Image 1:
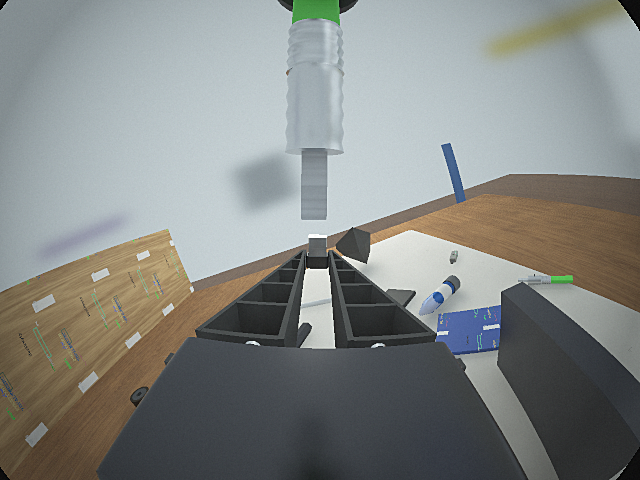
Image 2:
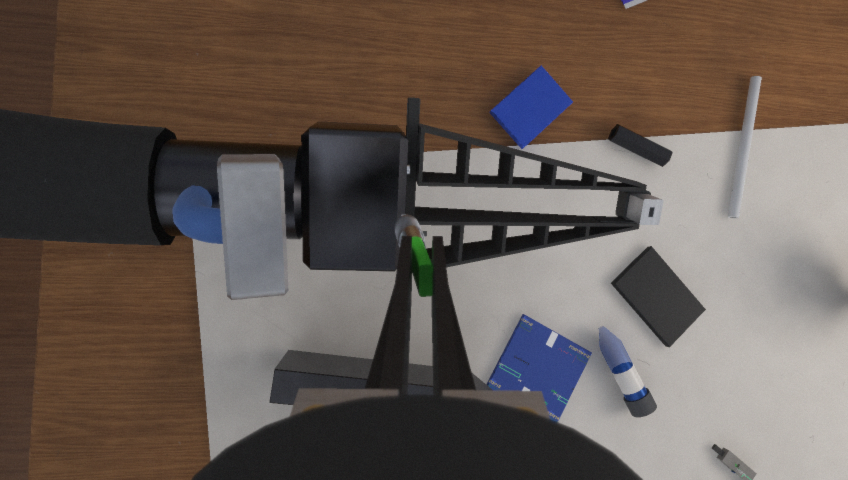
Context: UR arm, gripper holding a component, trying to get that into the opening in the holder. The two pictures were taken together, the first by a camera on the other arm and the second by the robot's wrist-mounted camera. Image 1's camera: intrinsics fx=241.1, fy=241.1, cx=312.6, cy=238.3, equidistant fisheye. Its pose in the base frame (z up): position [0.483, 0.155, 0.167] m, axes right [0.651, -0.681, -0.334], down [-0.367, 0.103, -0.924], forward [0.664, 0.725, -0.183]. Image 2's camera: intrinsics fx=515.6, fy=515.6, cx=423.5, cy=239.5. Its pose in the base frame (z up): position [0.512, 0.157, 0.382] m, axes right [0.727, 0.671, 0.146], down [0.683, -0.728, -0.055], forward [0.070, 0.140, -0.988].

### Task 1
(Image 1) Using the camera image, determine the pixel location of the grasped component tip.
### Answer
(313, 219)
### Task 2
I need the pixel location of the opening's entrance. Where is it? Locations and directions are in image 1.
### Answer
(317, 236)
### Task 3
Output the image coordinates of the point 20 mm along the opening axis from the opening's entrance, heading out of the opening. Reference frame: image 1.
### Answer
(318, 209)
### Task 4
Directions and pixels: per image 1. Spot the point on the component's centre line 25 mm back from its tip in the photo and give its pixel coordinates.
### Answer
(315, 95)
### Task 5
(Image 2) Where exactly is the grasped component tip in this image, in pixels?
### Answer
(404, 220)
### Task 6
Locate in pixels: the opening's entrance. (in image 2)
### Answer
(651, 212)
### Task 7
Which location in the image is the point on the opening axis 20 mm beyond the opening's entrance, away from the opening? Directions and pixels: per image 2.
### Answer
(674, 222)
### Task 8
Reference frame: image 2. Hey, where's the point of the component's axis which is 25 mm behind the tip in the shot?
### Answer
(410, 236)
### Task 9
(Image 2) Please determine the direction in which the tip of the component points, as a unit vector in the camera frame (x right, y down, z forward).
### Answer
[-0.13, -0.29, 0.95]
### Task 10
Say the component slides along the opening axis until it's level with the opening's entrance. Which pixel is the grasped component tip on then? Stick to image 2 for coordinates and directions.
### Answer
(398, 204)
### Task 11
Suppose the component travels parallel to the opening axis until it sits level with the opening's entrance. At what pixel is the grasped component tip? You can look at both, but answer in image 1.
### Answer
(312, 346)
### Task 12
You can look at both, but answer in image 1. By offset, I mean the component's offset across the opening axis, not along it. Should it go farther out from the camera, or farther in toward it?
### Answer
Farther out from the camera, 133.1 mm.
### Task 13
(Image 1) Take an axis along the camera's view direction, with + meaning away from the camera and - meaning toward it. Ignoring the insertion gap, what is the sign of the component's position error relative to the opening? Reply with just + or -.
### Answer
-
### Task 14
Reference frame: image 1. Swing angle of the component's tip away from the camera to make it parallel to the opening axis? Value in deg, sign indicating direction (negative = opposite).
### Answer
0.0
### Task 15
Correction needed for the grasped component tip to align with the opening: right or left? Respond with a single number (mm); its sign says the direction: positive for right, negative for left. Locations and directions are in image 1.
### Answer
+1.3
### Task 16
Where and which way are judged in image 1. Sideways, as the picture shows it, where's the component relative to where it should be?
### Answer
Too far left
